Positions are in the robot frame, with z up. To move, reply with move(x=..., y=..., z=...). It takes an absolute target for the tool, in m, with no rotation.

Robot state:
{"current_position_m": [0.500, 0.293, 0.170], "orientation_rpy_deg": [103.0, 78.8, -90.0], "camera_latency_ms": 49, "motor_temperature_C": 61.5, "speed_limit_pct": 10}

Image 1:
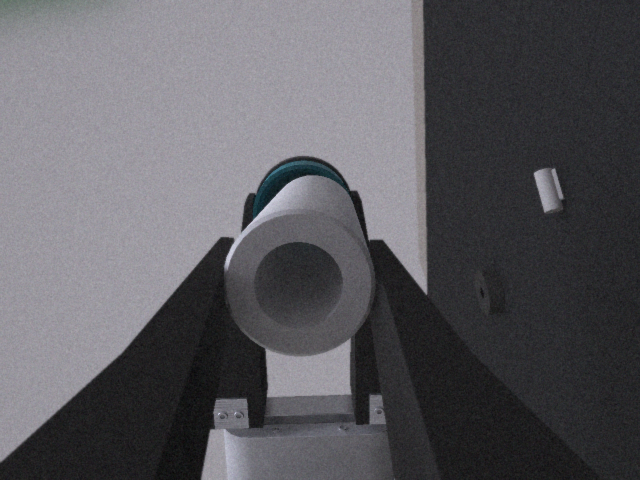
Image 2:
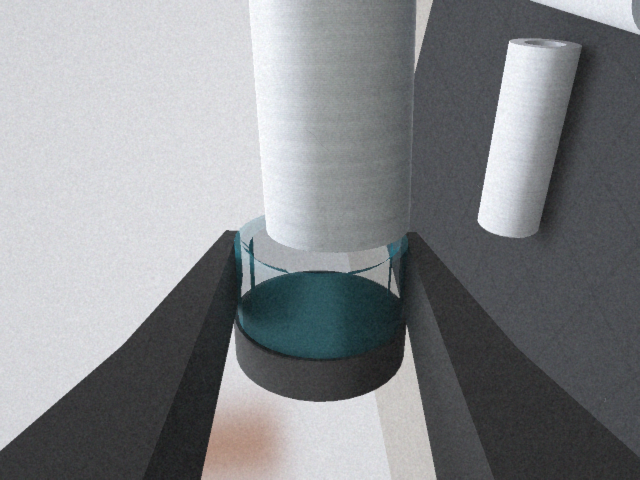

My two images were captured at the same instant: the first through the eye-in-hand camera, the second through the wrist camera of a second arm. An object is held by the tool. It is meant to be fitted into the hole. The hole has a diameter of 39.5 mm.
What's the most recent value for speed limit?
10%
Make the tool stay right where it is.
move(x=0.500, y=0.293, z=0.170)
